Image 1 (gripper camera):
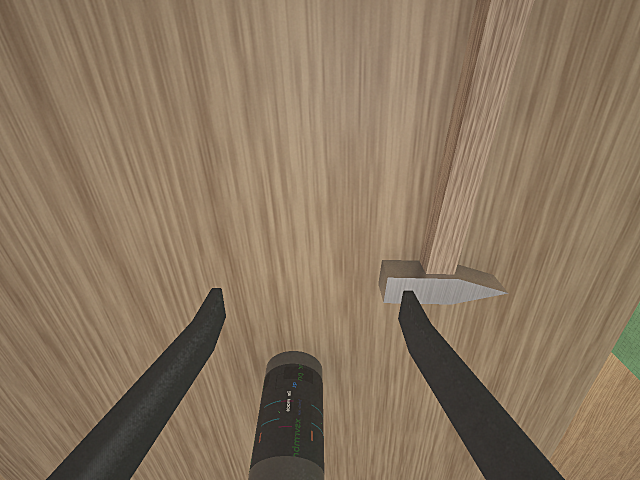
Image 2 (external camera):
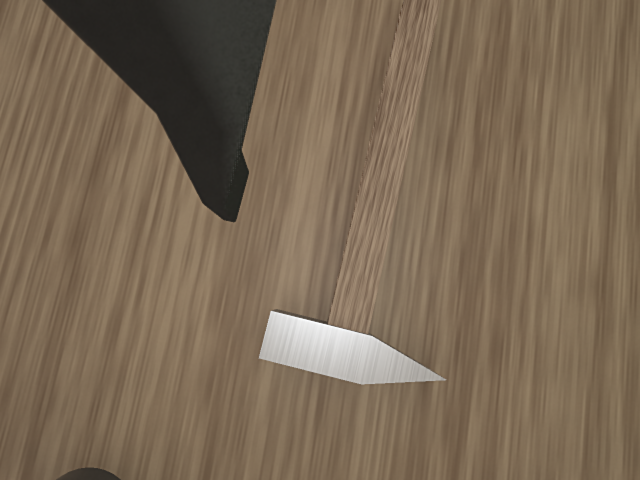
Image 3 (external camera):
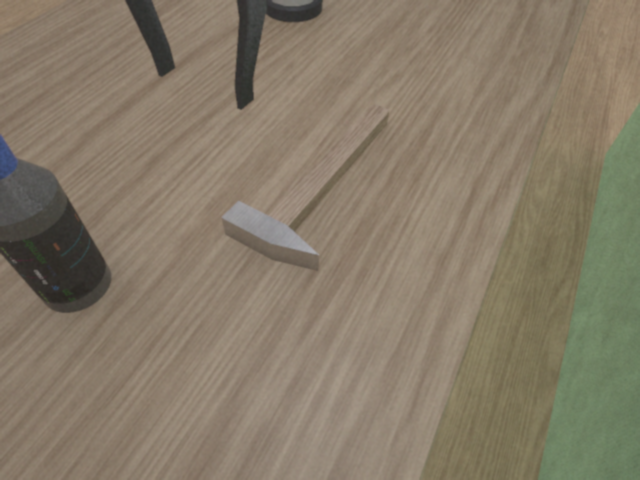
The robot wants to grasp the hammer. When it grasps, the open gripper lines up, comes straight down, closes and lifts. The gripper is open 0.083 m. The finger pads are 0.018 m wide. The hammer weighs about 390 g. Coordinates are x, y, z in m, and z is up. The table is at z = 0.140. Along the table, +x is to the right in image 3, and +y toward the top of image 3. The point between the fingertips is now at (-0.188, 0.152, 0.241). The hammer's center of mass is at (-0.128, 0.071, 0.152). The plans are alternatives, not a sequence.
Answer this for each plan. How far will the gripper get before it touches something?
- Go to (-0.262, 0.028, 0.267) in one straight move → All the way
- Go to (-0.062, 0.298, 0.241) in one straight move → All the way
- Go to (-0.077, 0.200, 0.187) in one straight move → All the way
